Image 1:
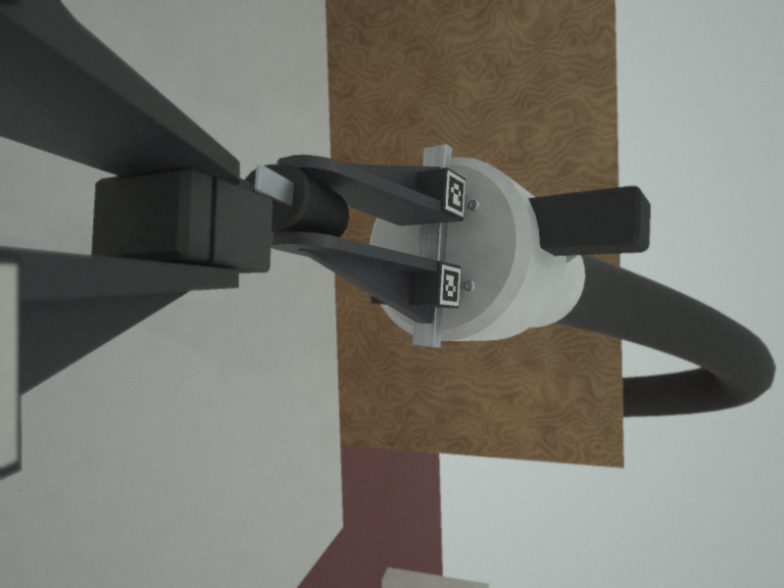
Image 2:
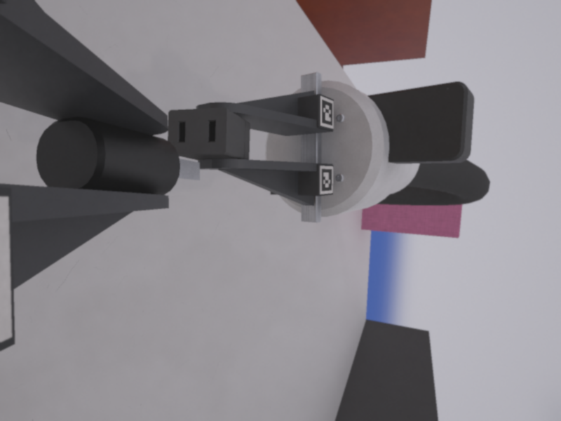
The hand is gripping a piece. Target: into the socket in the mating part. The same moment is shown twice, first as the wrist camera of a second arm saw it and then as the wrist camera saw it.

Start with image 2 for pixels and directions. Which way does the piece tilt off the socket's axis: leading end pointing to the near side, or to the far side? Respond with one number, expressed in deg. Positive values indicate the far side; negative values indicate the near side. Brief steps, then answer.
If it were straight, the piece would be seen about 33° from end-on
It's seen about 38° from end-on
Its rear end leans 38 - 33 = 5° to the far side, so its leading end points to the near side
Answer: -5
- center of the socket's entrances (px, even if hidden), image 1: (227, 237)
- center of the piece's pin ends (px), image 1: (235, 178)
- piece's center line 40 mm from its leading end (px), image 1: (312, 215)
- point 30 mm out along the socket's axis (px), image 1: (301, 255)
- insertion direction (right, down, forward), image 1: [-0.38, -0.06, -0.92]
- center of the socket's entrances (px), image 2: (196, 131)
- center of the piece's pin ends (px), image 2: (183, 172)
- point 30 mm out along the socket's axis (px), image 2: (140, 109)
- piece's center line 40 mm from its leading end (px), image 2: (82, 158)
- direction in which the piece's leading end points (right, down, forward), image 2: [0.35, -0.02, 0.94]
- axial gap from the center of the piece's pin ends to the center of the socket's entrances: 4.1 mm
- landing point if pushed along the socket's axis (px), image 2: (190, 173)
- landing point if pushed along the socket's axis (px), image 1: (222, 172)
